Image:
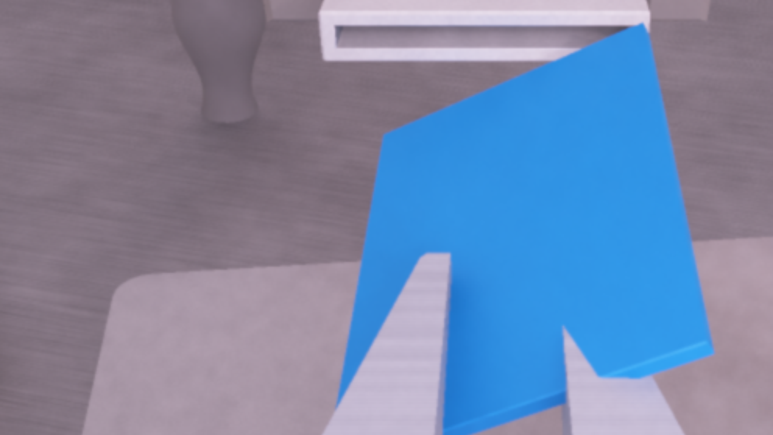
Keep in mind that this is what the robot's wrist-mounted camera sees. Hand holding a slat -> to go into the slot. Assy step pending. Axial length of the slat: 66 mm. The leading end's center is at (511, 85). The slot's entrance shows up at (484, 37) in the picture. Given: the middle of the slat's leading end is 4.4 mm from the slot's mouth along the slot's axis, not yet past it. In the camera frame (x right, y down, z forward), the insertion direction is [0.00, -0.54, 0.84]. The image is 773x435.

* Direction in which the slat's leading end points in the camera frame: [0.01, -0.61, 0.79]
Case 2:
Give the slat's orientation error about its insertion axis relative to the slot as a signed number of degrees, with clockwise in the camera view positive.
-27°
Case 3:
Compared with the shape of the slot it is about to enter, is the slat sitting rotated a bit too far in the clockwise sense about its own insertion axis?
No
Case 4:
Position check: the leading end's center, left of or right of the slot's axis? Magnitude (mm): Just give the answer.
Right, 4 mm
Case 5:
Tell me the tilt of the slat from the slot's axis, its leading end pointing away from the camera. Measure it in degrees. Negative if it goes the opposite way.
-5
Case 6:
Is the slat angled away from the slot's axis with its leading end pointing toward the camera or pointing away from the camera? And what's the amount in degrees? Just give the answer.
Toward, 5 degrees
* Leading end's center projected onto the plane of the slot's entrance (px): (511, 72)
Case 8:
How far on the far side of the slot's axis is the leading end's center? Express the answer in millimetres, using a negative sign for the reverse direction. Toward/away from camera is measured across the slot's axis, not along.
6
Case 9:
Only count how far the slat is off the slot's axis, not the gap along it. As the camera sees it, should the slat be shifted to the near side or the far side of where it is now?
the near side
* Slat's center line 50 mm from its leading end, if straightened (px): (514, 281)
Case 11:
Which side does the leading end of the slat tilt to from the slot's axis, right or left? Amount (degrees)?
0 degrees
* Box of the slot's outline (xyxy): [334, 26, 634, 48]
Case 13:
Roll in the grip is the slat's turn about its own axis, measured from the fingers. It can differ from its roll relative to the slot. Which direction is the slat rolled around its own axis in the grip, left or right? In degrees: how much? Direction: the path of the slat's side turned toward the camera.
Left, 27 degrees
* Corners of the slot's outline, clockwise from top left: (334, 26), (634, 26), (632, 48), (336, 48)
